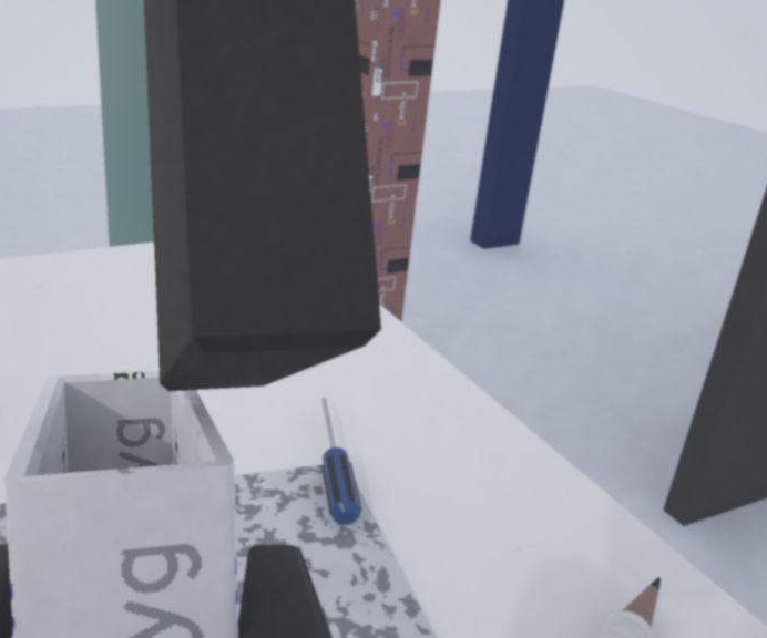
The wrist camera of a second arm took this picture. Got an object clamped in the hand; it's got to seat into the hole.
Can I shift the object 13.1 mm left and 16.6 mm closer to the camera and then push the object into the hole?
Not yet. That move goes the wrong way. Swing the object's tail end 15° closer to the camera, pivoting on its tip. Move the object 13.1 mm left and 16.6 mm farther from the camera. Then push it straight in.

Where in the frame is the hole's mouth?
(119, 409)

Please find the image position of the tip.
(242, 374)

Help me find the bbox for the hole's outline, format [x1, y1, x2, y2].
[34, 371, 207, 473]

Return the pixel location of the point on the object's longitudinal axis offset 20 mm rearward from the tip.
(231, 178)

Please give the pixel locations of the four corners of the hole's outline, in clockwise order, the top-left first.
(63, 377), (170, 371), (207, 459), (34, 473)

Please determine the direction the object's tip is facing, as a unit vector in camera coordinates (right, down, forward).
[0.07, 0.99, -0.14]

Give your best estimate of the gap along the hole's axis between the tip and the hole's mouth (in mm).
6.6

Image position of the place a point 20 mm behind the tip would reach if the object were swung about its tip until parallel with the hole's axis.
(238, 168)

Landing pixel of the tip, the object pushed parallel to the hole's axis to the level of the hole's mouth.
(244, 439)
